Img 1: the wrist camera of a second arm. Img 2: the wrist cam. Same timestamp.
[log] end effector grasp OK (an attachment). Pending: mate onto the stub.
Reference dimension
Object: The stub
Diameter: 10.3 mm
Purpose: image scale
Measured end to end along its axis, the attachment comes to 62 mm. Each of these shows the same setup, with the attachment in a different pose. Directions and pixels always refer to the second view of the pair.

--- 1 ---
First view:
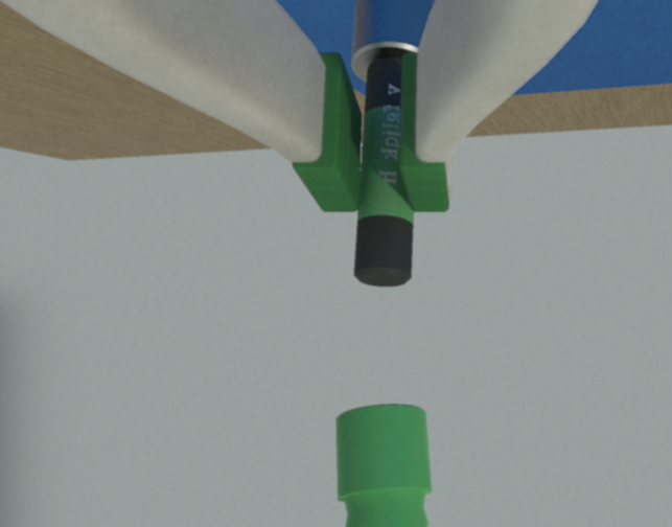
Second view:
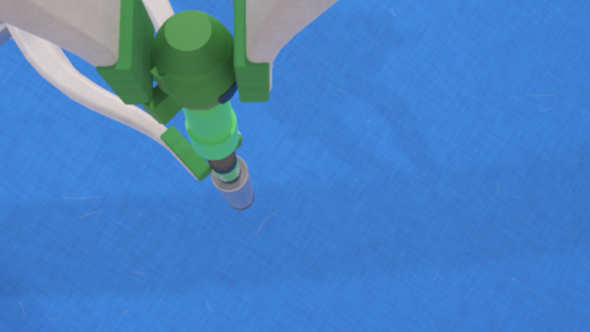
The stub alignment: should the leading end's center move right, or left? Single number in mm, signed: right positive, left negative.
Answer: 0.1
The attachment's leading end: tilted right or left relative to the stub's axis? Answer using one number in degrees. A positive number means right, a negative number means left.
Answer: 0.2
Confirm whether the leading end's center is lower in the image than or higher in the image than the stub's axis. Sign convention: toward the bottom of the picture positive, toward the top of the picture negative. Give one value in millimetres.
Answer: -1.7
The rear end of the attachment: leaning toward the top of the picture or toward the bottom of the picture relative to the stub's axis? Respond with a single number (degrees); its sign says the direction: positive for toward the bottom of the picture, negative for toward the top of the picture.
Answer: -9.8
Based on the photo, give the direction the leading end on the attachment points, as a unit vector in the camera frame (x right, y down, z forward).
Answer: [0.01, 0.34, 0.94]
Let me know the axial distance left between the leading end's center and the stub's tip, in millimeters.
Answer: 23.8 mm

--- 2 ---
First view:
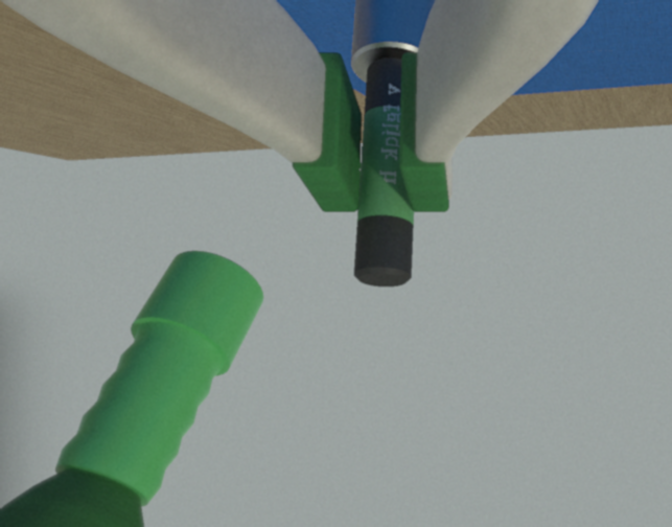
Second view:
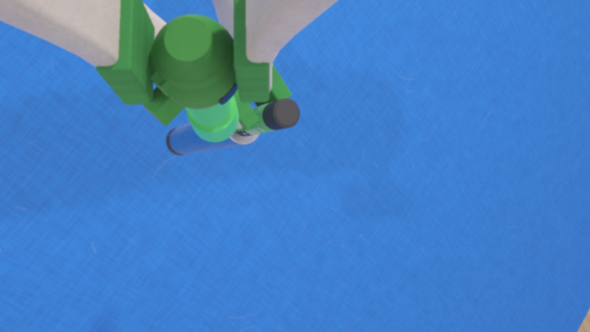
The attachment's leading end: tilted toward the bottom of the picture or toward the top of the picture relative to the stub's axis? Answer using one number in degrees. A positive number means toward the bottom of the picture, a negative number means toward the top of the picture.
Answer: 15.8
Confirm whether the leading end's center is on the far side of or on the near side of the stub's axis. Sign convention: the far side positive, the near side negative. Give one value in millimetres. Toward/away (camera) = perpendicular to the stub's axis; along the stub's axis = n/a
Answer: -27.3
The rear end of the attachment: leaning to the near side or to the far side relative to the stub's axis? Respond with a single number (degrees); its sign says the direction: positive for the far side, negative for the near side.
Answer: -19.3
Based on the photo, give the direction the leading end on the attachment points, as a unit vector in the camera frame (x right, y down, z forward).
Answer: [0.01, 0.22, 0.98]
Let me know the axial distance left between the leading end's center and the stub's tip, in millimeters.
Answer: 4.5 mm

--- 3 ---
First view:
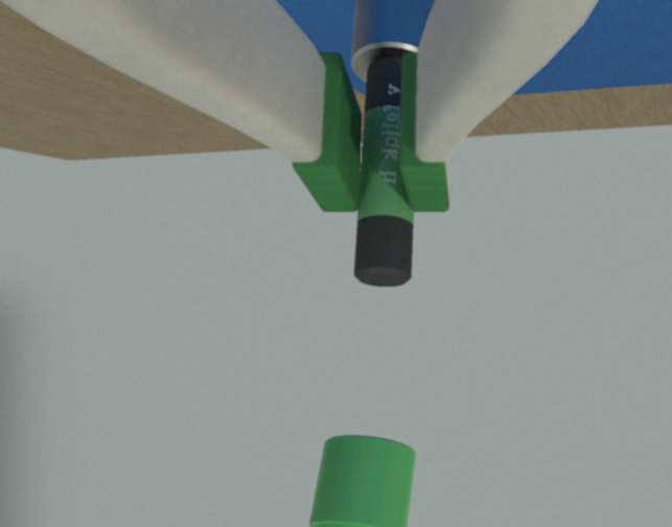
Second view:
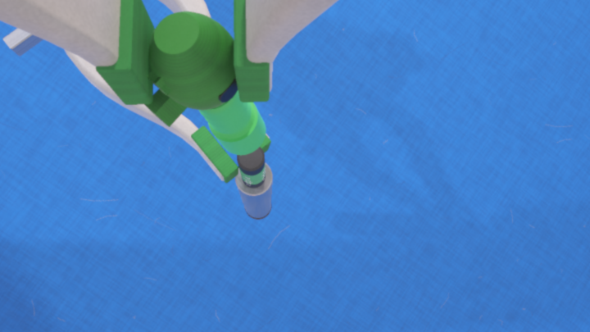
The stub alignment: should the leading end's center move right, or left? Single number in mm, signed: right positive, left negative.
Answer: 1.6
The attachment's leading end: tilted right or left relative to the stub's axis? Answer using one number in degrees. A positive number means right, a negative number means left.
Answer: 10.4
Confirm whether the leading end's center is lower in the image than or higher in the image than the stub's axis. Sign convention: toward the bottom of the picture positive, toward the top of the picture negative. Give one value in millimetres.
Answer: -1.7
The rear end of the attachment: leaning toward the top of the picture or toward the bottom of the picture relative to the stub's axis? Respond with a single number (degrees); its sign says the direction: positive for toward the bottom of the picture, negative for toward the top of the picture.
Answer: -5.6
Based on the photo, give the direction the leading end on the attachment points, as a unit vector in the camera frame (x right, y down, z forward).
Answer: [0.19, 0.31, 0.93]
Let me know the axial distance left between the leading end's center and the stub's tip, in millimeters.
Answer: 29.1 mm
